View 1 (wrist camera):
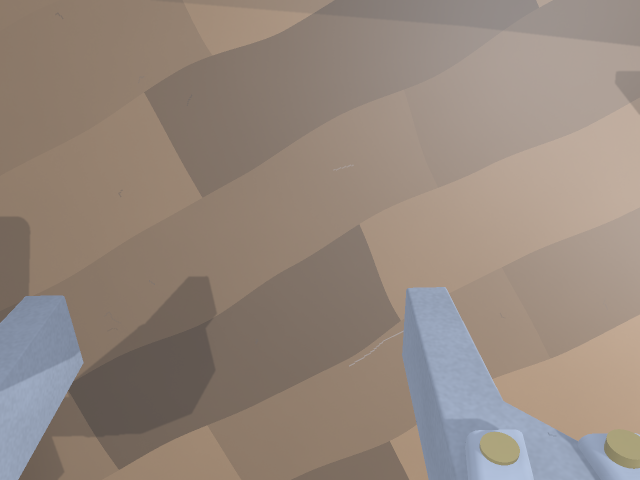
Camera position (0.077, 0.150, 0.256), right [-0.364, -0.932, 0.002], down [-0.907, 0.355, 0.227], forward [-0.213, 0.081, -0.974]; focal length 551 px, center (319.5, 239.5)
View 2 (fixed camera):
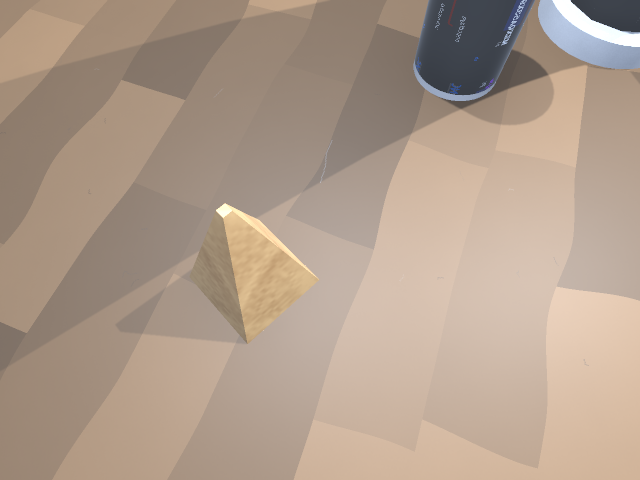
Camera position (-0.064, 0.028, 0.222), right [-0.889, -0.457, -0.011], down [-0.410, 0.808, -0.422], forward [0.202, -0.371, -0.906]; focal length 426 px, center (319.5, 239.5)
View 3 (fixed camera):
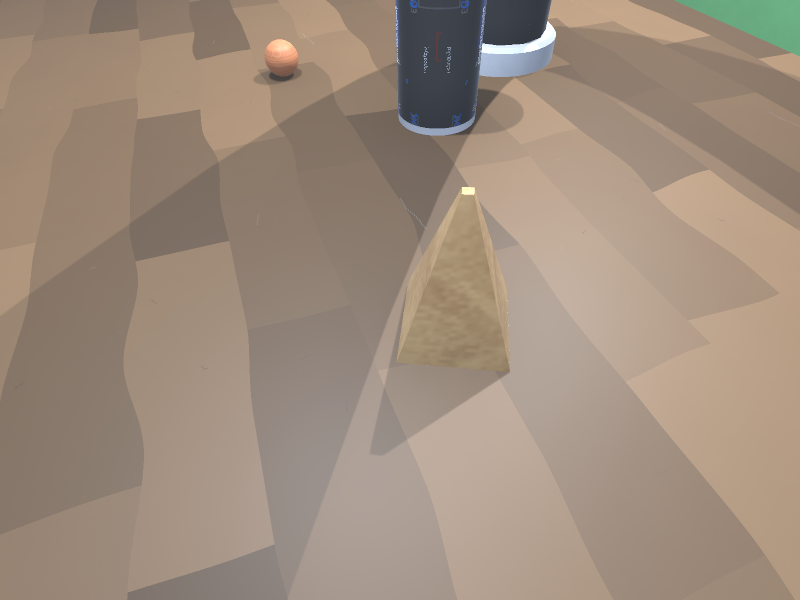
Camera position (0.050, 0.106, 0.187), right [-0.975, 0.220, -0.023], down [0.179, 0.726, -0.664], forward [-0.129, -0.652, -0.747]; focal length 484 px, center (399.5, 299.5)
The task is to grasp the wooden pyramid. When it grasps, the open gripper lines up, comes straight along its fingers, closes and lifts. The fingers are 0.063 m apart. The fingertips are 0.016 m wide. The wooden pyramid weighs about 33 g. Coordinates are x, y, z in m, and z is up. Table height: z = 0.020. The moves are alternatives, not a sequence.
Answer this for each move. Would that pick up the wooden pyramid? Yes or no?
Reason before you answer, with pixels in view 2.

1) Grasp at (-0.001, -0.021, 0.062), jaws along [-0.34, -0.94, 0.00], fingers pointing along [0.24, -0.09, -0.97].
Open fingertips: (179, 294) and (299, 199)
Their height above the table: 0.042 m
Way in: clear.
The fingers overlap it by 0.028 m from their tips.
Width at the pads: 0.021 m
Once gripped, the pads press on it about 15° from head-on.
Weight: about 33 g
Center of mass: (247, 264)
The pads can hold that.
Answer: Yes

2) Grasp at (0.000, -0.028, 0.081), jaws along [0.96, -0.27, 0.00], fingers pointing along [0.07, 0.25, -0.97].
Open fingertips: (187, 159) and (301, 258)
Their height above the table: 0.061 m
Way in: clear.
The fingers overlap it by 0.007 m from their tips.
Width at the pads: 0.008 m
Once gripped, the pads press on it about 20° from head-on.
Weight: about 33 g
Center of mass: (247, 264)
The pads can hold that.
Answer: Yes

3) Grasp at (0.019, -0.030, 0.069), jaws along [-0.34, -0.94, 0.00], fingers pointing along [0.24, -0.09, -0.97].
Open fingertips: (143, 246) and (266, 156)
Their height above the table: 0.049 m
Way in: clear.
Between the pads: nothing. They close 0.004 m to the side of it.
Answer: No
